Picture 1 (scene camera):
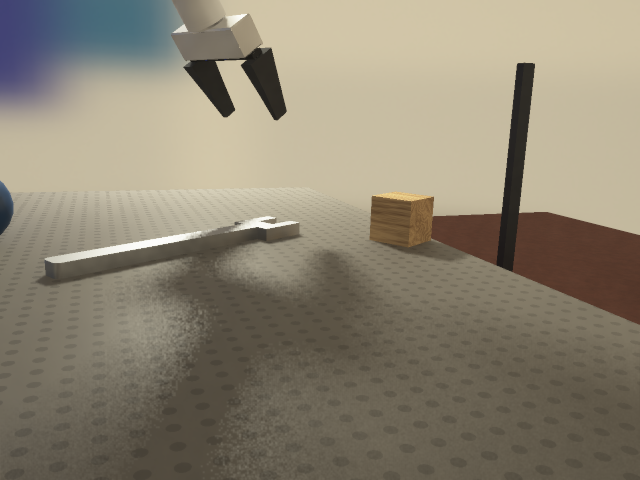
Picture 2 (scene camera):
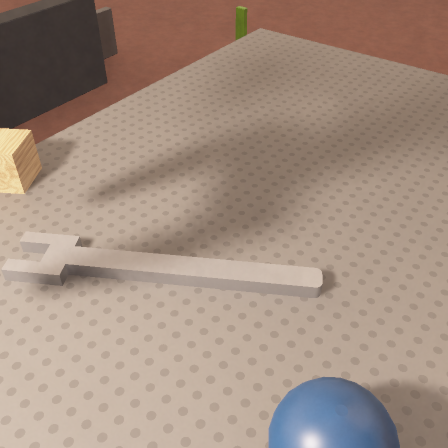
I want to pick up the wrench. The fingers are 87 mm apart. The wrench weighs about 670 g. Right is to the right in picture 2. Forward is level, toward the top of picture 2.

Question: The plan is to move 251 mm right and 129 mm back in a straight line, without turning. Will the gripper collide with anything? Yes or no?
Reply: No
